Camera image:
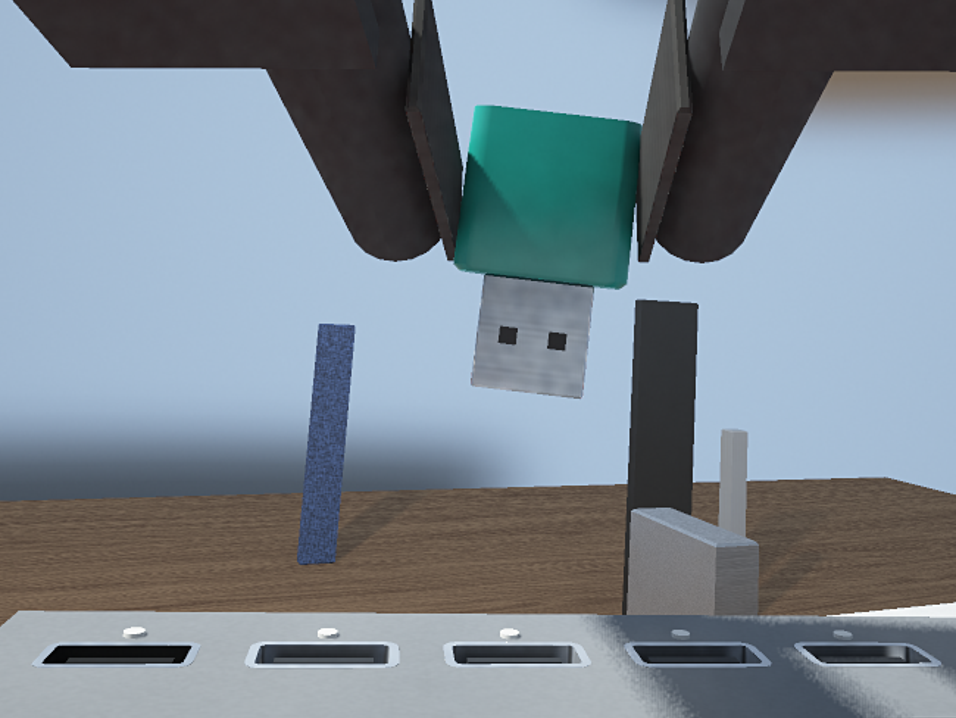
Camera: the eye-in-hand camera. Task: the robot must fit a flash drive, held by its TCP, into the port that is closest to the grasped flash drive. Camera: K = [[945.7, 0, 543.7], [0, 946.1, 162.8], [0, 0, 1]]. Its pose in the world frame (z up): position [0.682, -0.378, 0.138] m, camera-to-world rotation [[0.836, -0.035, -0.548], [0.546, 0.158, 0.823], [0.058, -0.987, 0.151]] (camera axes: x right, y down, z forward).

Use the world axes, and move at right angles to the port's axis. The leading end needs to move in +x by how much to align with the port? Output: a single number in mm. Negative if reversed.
2.1
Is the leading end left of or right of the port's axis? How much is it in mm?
left, 0.5 mm
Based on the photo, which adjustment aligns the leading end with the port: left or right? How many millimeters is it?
right, 0.5 mm
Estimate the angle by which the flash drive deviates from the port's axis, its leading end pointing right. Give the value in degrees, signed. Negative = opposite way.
-3
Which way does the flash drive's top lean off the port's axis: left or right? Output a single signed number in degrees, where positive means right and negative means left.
3
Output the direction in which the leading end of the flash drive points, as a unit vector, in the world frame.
[-0.05, -0.03, -1.00]
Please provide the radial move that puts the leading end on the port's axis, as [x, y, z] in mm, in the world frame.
[2.1, -2.1, 0.0]
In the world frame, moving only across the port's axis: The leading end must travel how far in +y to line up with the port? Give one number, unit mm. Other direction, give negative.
-2.1
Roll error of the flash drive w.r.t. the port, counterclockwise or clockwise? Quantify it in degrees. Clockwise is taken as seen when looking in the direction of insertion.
clockwise, 10°
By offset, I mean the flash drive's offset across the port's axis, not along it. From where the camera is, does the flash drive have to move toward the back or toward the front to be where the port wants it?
front
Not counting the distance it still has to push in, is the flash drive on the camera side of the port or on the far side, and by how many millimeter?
On the far side, 2.9 mm.
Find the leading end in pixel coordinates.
[526, 391]
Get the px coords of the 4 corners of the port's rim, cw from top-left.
[451, 645], [572, 645], [583, 664], [455, 664]
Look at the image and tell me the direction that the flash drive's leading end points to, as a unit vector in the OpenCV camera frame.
[-0.12, 0.98, -0.15]
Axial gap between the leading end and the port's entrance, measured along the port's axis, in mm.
25.7 mm
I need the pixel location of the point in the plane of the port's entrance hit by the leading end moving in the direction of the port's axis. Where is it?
[511, 644]
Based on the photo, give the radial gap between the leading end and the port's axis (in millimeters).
2.9 mm
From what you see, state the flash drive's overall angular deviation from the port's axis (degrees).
3°
